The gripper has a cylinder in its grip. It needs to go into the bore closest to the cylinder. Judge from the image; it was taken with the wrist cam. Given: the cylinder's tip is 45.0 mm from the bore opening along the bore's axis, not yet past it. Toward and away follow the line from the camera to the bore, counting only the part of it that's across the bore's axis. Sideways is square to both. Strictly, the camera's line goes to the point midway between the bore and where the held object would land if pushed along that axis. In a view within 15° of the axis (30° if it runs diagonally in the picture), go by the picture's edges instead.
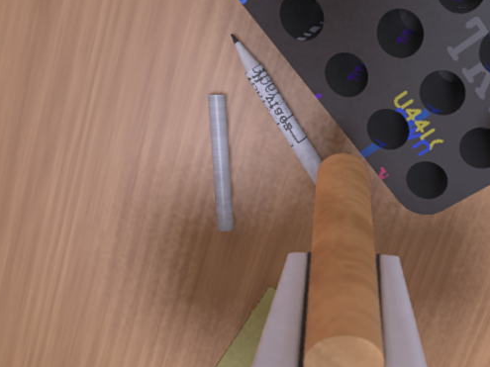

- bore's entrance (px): (388, 129)
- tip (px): (342, 176)
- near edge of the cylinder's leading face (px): (354, 155)
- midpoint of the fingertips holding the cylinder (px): (343, 258)
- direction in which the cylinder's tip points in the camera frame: [-0.04, -0.57, 0.82]
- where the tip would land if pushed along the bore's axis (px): (378, 120)

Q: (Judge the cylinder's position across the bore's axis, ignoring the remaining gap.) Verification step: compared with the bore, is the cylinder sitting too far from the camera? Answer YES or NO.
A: NO

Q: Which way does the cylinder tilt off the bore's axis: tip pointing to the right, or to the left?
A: left

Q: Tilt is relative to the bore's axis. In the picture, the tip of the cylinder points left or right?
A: left
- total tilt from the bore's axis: 17°
